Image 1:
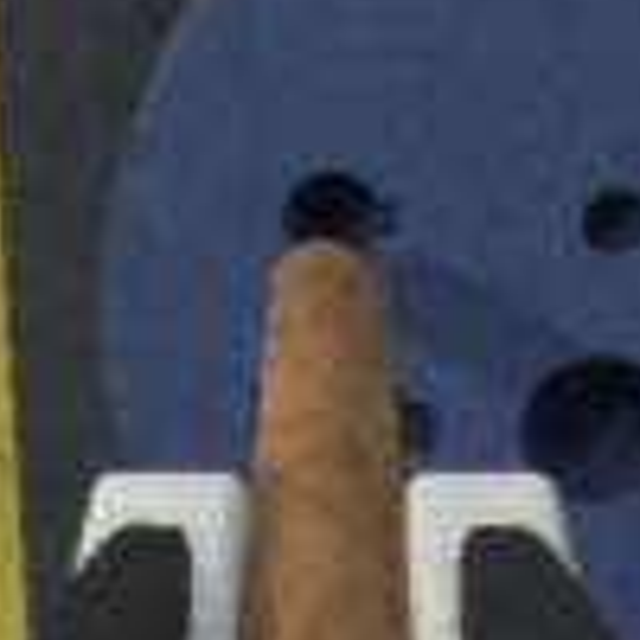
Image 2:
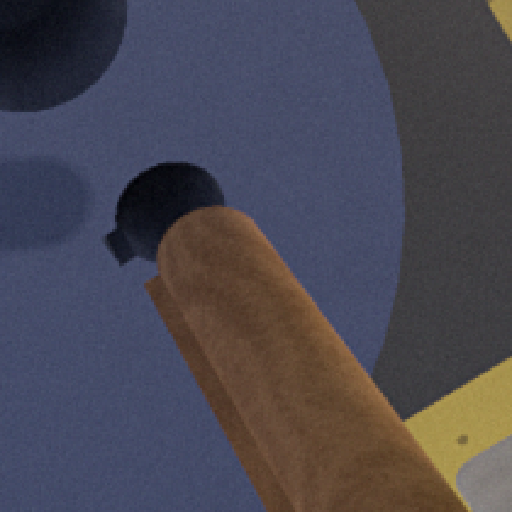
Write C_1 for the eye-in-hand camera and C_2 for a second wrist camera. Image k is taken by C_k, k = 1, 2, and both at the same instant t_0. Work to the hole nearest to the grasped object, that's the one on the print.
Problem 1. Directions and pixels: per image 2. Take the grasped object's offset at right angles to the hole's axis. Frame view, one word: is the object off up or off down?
up
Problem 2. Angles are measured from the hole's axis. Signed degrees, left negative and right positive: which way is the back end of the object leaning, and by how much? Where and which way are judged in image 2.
+2°
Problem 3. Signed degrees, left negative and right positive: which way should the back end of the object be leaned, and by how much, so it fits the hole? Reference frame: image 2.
-2°
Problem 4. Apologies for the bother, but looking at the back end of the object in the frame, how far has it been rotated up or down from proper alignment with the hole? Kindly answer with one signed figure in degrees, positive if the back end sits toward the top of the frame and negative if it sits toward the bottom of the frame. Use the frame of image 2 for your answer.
-2°
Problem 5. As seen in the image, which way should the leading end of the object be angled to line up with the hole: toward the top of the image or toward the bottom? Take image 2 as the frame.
bottom
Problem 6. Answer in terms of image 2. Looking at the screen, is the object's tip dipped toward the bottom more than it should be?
No
